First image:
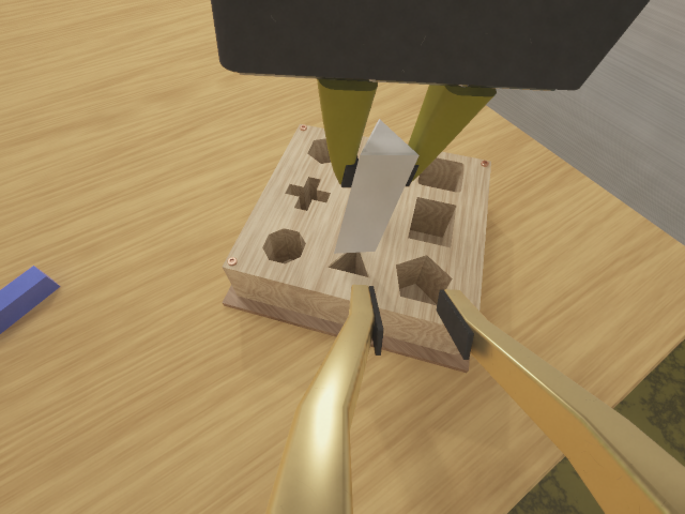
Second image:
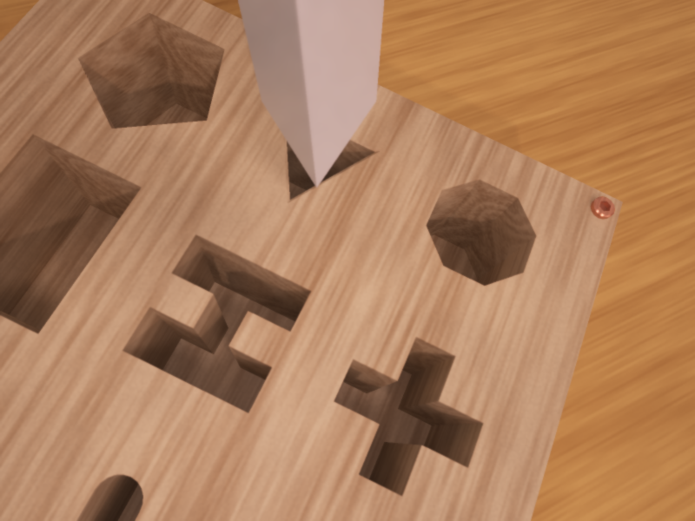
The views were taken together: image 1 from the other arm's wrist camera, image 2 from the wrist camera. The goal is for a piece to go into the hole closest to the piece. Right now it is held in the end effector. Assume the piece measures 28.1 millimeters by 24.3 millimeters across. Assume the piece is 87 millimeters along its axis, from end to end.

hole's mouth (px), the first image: (351, 262)
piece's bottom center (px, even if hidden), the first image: (352, 242)
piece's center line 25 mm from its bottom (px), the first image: (360, 220)
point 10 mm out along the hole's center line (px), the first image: (351, 254)
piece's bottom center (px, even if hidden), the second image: (318, 130)
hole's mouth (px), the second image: (317, 150)
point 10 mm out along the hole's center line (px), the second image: (320, 130)
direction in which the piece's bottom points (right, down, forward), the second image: [0.00, 0.38, 0.93]
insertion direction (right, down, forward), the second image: [-0.13, 0.32, 0.94]
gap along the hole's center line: 17 mm
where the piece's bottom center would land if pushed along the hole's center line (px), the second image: (313, 165)
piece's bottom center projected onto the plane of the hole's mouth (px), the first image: (351, 256)

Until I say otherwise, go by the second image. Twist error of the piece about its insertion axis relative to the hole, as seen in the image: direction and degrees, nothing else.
counterclockwise 25°

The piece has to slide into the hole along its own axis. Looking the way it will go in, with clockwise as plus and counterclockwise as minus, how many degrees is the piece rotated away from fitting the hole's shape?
-25°

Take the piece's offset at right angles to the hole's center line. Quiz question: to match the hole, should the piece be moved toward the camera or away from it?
Away from it

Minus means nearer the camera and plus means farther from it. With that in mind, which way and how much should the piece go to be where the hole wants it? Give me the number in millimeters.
+5 mm

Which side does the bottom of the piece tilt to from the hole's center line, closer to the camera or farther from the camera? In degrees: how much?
3° closer

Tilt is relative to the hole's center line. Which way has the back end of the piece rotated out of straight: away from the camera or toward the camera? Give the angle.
Away from the camera, 3°

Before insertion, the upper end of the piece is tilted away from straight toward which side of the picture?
Left

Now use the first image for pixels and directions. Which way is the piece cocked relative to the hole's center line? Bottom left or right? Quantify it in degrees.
8° left

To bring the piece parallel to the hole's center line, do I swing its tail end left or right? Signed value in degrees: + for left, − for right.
8
